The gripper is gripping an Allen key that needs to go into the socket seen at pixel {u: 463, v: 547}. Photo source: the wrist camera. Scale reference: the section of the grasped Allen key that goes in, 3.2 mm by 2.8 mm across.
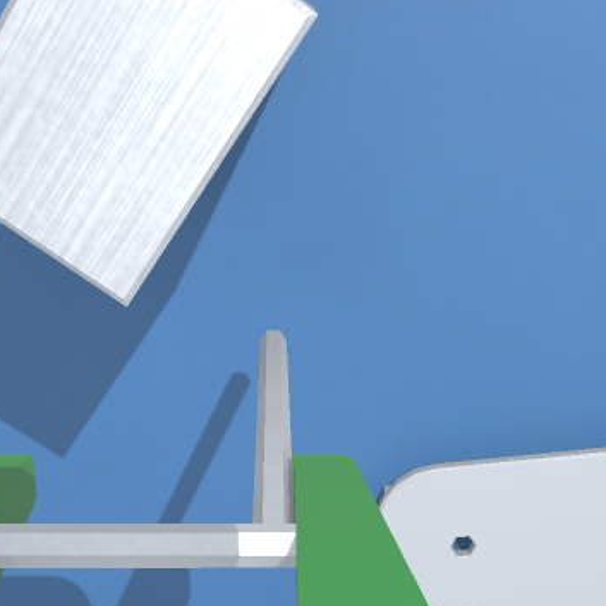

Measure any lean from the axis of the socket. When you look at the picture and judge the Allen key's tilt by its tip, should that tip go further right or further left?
The tip should go further right.
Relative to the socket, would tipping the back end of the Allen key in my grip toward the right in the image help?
No
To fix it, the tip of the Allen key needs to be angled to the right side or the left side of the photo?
It needs to be angled to the right side.
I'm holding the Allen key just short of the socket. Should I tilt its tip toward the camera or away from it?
Toward the camera.
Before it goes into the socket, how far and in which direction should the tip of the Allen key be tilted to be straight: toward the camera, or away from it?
2.1° toward the camera
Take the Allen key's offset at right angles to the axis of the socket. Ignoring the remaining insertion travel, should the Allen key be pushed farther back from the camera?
Yes.
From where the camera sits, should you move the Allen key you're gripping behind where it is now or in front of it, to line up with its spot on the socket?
Behind
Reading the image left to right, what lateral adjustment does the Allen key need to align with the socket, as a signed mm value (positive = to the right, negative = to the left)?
+20.9 mm
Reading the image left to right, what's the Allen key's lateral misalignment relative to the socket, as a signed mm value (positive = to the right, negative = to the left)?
-20.9 mm
